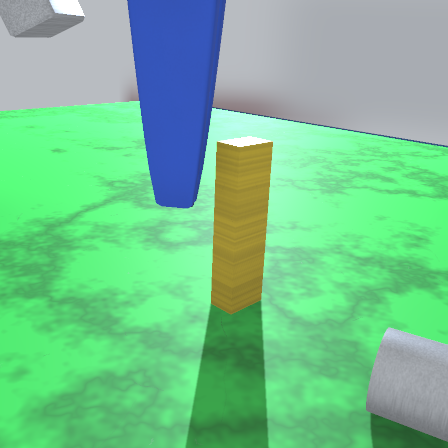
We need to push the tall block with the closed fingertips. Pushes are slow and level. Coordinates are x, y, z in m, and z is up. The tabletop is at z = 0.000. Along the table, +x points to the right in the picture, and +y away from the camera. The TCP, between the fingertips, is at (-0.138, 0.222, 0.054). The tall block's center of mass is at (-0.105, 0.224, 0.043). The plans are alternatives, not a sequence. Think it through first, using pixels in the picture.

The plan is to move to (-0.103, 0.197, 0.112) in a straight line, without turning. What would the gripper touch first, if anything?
Path of the gripper's tip: (176, 204) to (257, 92)
Height above the table: 0.054 m to 0.112 m
After 0.013 m, a finger hits the tall block at (217, 141).
Answer: The tall block

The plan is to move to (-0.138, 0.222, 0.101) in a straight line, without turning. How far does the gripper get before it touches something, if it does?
Path of the gripper's tip: (176, 204) to (177, 108)
Height above the table: 0.054 m to 0.101 m
Nothing is in the way.
Answer: All the way

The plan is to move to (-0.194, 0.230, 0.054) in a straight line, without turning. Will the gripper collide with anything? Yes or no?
Path of the gripper's tip: (176, 204) to (66, 195)
Height above the table: 0.054 m to 0.054 m
Nothing is in the way.
Answer: No
